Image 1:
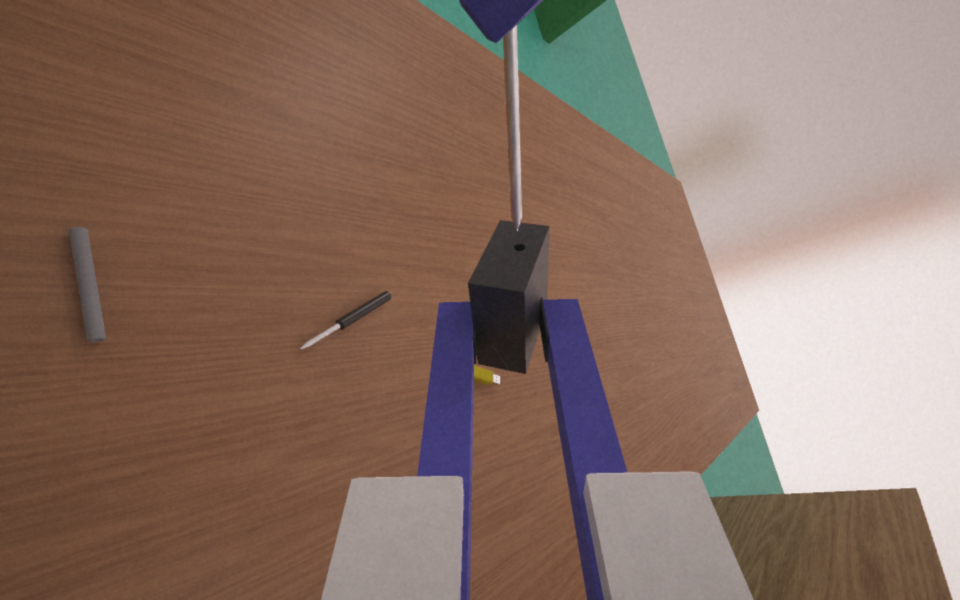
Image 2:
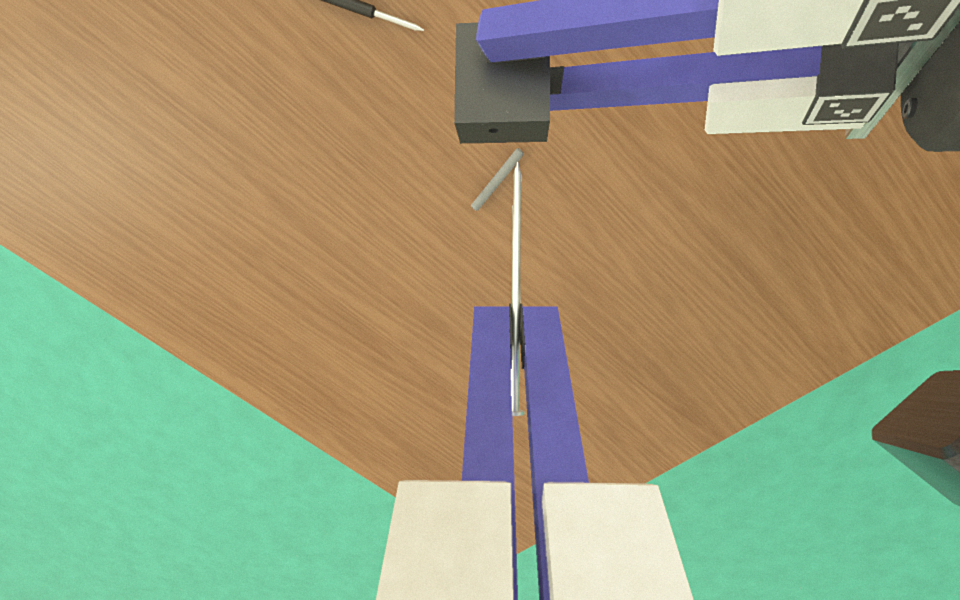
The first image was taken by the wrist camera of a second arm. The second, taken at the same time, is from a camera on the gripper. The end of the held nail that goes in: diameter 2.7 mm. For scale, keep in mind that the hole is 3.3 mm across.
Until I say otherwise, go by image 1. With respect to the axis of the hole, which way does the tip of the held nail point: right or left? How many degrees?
0°
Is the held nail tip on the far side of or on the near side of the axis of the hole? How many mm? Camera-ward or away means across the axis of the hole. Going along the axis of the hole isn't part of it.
near side, 8 mm
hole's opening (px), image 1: [519, 247]
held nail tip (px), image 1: [516, 230]
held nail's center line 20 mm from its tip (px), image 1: [514, 153]
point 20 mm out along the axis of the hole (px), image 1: [518, 181]
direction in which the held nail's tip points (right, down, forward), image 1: [0.08, 0.74, 0.67]
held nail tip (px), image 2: [517, 162]
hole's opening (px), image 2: [493, 130]
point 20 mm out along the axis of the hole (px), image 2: [493, 192]
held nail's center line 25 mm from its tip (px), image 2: [516, 241]
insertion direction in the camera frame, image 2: [0.01, -1.00, 0.09]
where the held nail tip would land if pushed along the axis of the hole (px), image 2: [517, 127]
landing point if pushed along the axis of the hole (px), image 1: [517, 265]
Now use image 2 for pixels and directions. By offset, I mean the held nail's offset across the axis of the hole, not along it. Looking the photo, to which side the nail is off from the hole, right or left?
Right
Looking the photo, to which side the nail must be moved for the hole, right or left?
Left
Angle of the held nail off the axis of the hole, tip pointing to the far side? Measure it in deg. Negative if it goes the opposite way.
-1
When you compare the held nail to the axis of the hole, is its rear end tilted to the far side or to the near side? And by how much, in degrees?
far side, 1°
